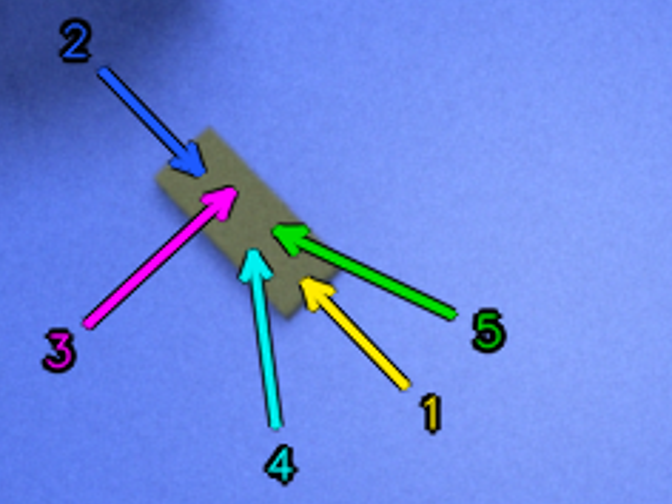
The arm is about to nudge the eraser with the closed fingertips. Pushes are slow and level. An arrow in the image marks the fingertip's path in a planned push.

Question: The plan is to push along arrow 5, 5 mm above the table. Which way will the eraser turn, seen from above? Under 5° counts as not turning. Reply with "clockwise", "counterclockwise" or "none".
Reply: none
